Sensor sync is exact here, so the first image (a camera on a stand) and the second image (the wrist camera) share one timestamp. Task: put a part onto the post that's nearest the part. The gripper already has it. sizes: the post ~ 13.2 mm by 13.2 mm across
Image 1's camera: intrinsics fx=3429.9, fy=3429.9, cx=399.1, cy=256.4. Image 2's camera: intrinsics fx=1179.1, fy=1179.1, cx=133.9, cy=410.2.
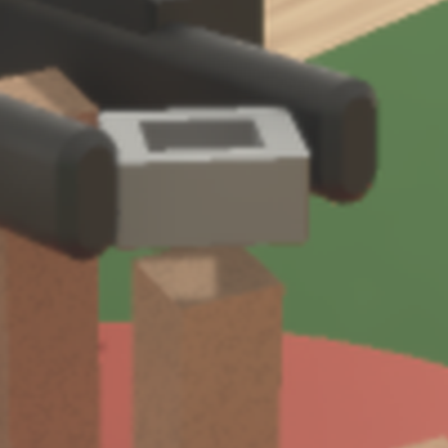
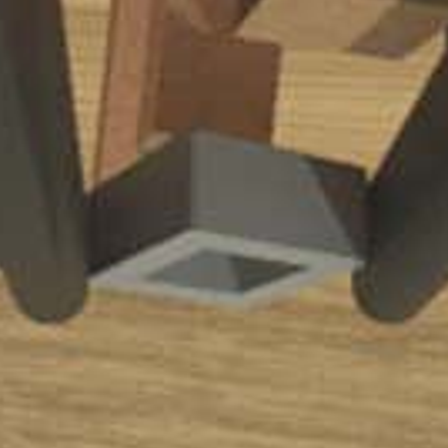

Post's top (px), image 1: (207, 271)
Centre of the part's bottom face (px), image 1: (202, 219)
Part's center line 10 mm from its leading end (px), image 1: (201, 138)
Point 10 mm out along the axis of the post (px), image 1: (208, 196)
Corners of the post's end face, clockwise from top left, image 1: (132, 258), (232, 235), (283, 284), (182, 308)
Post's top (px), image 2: (200, 150)
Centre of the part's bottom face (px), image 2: (222, 180)
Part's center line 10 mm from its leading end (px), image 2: (223, 268)
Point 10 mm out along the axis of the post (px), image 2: (190, 237)
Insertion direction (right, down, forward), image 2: [0.11, -0.99, -0.03]
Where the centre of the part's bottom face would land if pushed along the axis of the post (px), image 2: (226, 144)
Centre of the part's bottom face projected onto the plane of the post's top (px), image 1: (201, 249)
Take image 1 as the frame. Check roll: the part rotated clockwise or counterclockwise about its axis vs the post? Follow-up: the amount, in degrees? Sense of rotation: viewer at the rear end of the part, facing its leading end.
Clockwise, 21°
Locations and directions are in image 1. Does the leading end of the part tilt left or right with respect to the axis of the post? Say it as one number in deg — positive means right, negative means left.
+1
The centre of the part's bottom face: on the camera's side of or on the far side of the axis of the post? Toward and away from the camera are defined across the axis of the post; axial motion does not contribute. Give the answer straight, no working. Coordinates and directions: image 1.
Far side
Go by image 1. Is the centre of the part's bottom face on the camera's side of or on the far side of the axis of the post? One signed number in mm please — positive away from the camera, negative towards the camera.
+5.4
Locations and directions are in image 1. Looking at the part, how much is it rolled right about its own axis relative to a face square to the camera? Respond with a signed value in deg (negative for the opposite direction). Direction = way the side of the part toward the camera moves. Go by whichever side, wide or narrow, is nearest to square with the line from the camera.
+6
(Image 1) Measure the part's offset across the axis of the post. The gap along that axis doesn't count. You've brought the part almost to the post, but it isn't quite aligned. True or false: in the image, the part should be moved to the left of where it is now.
False
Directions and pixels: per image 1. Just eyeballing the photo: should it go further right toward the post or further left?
It should go further right.
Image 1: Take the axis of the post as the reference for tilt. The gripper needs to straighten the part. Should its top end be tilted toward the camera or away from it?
toward
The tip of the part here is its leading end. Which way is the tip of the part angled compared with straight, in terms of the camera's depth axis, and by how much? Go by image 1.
Toward the camera, 12°
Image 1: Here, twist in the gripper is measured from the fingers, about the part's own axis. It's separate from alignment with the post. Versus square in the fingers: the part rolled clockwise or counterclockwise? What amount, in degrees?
Clockwise, 30°
